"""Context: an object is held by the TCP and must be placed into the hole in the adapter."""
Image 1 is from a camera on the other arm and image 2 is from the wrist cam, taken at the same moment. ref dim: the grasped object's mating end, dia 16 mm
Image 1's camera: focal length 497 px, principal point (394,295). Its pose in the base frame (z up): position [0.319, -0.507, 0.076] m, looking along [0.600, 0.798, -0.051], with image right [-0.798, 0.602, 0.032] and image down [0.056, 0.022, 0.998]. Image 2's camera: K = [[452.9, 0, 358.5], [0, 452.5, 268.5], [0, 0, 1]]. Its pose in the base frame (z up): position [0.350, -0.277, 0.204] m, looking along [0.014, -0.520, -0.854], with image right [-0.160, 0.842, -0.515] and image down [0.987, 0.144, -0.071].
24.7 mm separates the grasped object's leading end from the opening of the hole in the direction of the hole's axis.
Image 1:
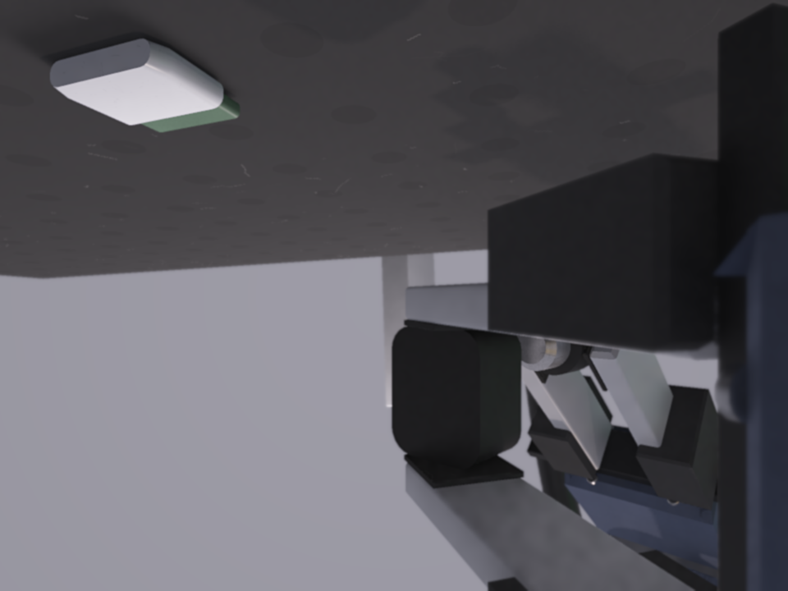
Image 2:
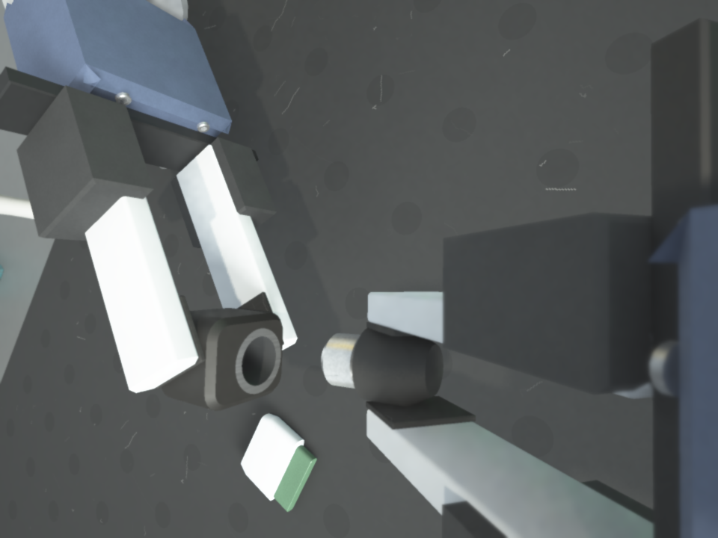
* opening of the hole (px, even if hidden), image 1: (477,370)
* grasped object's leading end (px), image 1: (529,346)
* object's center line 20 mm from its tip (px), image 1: (559,342)
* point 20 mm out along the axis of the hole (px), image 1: (512,363)
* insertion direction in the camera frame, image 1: [-0.68, 0.00, -0.73]
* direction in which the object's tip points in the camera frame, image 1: [-0.71, 0.00, -0.70]
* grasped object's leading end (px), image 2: (331,358)
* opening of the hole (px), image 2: (259,360)
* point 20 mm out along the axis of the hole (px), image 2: (308,370)
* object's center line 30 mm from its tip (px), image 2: (421,368)
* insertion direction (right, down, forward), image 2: [-0.86, -0.04, 0.50]
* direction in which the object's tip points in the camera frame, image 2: [-0.87, 0.00, 0.50]
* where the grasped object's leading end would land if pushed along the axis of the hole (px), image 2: (270,347)
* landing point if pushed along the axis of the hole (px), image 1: (488,353)
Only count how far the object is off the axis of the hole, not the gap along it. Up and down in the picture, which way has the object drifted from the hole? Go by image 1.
Up
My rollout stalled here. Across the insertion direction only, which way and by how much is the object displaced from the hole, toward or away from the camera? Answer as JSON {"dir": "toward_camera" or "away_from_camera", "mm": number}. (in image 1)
{"dir": "toward_camera", "mm": 4.8}
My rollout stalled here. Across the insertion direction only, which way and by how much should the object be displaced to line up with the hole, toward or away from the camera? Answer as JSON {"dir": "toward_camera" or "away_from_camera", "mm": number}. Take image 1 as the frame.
{"dir": "away_from_camera", "mm": 4.8}
